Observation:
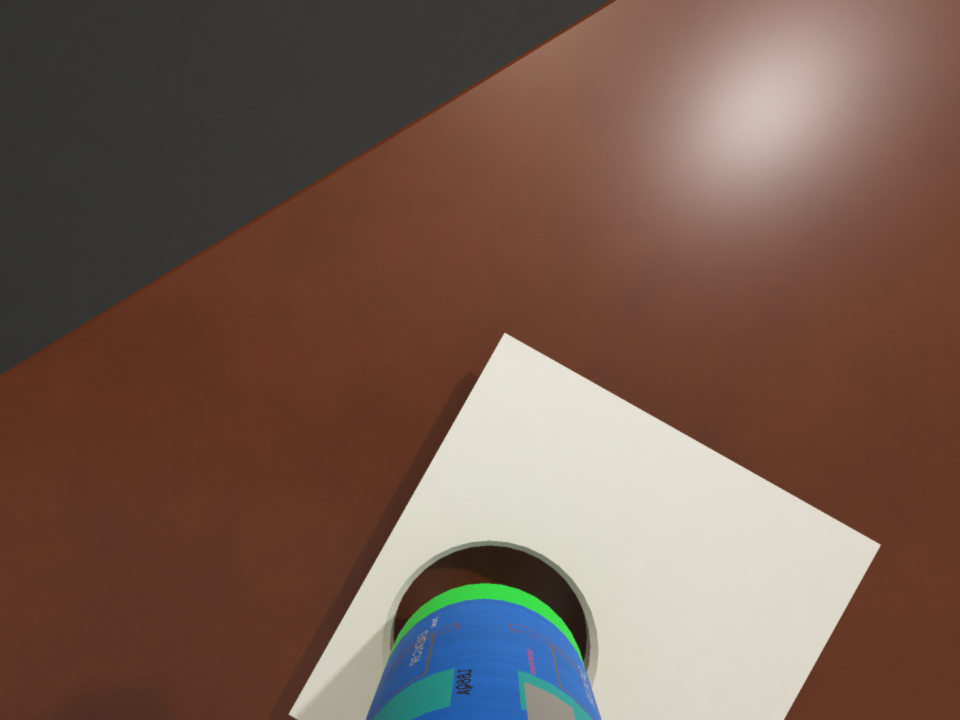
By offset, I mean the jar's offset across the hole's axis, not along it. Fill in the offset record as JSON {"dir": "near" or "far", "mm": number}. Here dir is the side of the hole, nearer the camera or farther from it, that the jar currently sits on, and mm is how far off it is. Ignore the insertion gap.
{"dir": "near", "mm": 1.6}

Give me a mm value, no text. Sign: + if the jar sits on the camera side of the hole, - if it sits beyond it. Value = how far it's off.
1.6

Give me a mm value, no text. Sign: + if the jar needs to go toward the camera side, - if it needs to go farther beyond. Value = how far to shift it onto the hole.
-1.6

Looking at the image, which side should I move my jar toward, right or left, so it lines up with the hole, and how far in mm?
Right, 1.0 mm
